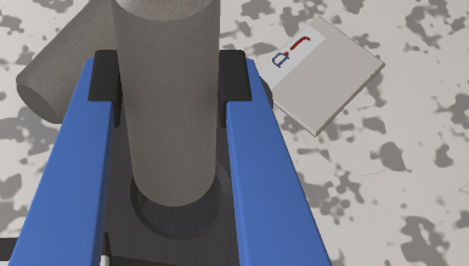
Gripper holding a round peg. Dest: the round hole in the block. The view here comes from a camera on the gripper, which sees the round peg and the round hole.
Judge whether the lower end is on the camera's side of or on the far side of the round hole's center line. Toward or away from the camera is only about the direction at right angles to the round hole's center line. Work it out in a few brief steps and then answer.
Lower end at [174, 172], round hole at [180, 190]
Gap along the axis ≈ 4.0 mm
Pushed straight in, it lands at [174, 179]
Its miss has a component of 11.1 px away from the camera
Scale that way ≈ 3.8 px/mm
Offset = 11.1 / 3.8 = 2.9 mm
Final answer: Far side
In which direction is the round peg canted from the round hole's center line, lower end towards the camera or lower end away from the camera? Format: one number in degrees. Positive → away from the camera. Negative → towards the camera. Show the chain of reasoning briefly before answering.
If it were straight, the round peg would be seen about 25° from end-on
It's seen about 28° from end-on
Its top leans 28 - 25 = 3° away from the camera, so its lower end points towards the camera
Final answer: -3
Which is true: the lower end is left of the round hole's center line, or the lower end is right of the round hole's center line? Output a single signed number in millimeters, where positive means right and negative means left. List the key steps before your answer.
Lower end at [174, 172], round hole at [180, 190]
Gap along the axis ≈ 4.0 mm
Pushed straight in, it lands at [174, 179]
Its miss has a component of 6.7 px left
Scale that way ≈ 4.08 px/mm
Offset = 6.7 / 4.08 = 1.6 mm
Final answer: -1.6
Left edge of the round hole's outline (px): [138, 189]
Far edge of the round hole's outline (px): [181, 152]
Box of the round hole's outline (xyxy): [138, 152, 223, 231]
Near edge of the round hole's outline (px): [180, 231]
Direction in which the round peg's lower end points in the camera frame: [0.03, 0.63, 0.78]
